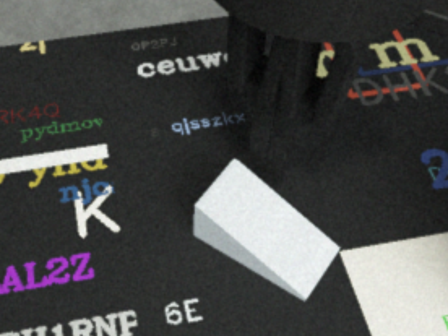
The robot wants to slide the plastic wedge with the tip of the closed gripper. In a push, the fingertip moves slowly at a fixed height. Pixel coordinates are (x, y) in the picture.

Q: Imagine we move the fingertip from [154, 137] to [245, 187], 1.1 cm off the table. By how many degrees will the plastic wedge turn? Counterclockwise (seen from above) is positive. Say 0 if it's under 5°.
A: -13
